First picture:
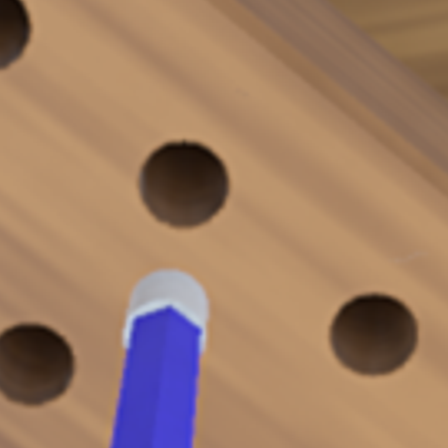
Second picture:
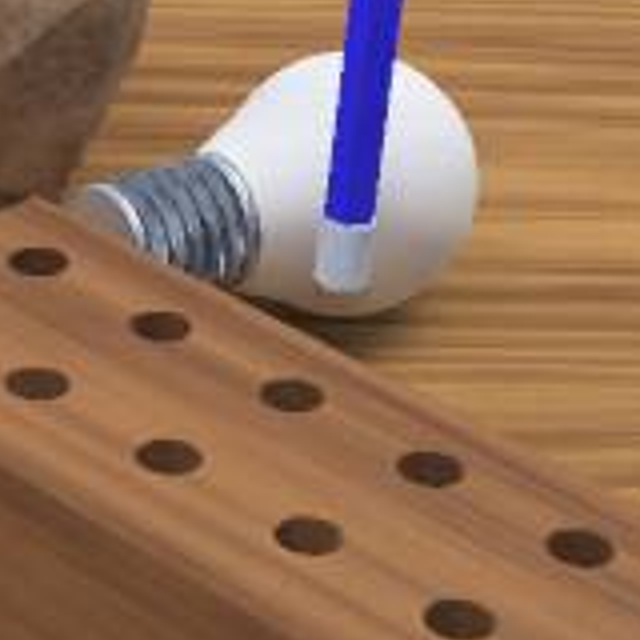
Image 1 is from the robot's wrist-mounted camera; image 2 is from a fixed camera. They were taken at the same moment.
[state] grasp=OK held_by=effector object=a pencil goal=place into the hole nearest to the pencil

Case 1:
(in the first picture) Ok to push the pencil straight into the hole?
Yes. It's lined up and straight, so push it straight in.
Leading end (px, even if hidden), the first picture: [169, 303]
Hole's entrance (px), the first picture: [184, 184]
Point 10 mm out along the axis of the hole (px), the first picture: [181, 211]
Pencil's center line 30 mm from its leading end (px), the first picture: [153, 424]
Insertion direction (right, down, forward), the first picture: [0.01, -0.36, 0.93]
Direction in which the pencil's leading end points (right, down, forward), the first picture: [0.01, -0.36, 0.93]
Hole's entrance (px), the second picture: [308, 534]
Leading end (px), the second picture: [340, 283]
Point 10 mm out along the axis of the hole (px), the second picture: [316, 475]
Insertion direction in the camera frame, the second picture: [-0.05, 0.81, 0.59]
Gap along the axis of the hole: 41 mm
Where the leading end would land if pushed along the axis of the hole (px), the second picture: [308, 536]
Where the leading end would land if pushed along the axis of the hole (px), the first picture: [183, 180]
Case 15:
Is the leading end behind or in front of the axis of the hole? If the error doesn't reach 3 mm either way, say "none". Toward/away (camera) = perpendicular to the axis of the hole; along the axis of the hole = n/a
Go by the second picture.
none
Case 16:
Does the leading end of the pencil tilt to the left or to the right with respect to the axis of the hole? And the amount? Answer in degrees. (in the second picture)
Left, 0.1°
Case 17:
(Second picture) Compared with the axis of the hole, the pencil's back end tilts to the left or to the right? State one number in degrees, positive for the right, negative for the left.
0.1
